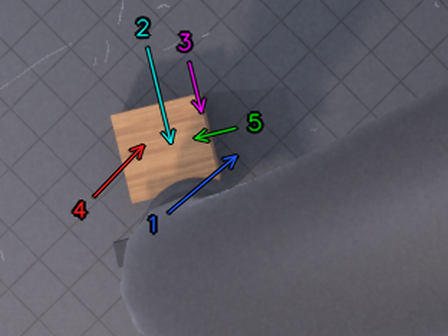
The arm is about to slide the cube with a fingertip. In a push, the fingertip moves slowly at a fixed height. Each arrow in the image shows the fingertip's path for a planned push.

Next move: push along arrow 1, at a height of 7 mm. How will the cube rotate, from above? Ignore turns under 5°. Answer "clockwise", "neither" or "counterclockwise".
counterclockwise
